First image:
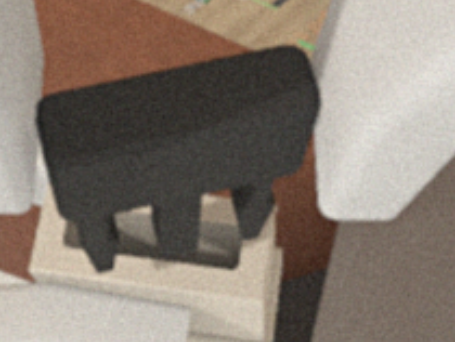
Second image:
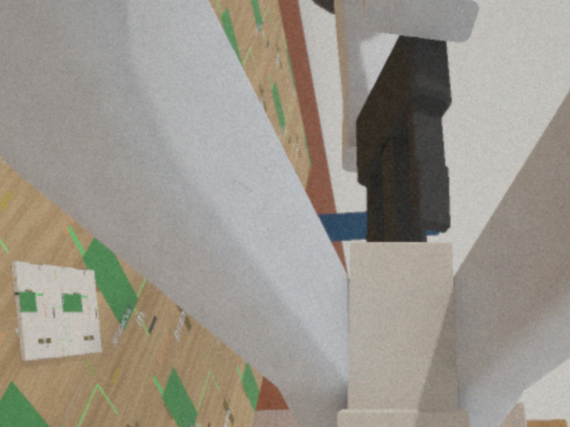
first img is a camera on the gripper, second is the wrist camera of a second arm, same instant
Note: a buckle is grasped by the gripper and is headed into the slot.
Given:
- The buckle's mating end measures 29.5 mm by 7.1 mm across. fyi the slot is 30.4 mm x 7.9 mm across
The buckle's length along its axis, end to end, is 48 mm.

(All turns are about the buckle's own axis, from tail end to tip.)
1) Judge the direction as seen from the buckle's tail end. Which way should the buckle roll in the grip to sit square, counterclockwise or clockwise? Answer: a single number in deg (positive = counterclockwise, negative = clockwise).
-14
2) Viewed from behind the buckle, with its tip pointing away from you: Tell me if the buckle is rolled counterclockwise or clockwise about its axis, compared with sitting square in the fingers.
counterclockwise
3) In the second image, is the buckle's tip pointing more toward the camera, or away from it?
toward
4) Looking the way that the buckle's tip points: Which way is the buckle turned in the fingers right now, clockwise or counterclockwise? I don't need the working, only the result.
counterclockwise
